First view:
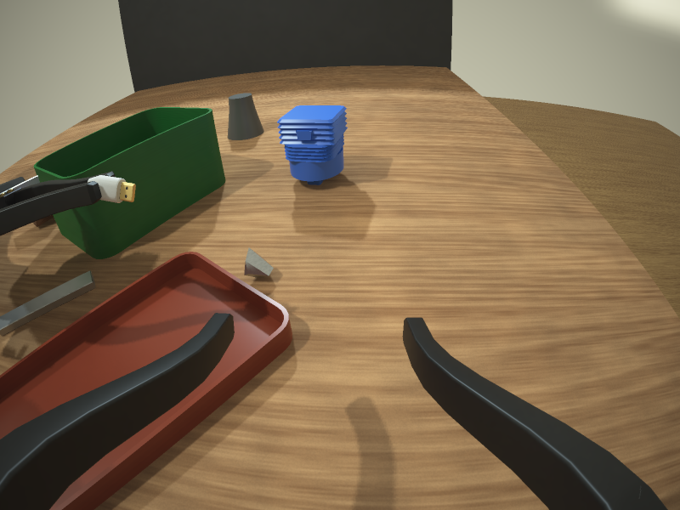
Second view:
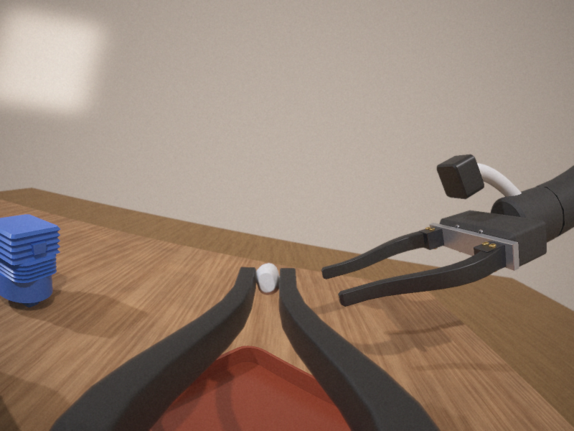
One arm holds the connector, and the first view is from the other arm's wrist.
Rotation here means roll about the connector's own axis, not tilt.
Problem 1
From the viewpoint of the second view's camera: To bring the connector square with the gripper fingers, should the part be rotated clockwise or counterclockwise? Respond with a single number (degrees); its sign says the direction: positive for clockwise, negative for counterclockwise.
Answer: 16

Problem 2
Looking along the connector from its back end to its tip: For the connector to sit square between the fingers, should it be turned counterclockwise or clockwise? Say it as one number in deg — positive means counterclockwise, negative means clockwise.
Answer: -16

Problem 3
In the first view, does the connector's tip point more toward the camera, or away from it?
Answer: Toward

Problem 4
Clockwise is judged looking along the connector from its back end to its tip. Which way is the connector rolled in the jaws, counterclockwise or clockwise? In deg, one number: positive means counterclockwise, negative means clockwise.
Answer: 16

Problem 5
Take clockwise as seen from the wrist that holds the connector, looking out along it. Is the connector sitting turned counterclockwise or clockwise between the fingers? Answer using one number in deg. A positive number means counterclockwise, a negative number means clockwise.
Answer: 16
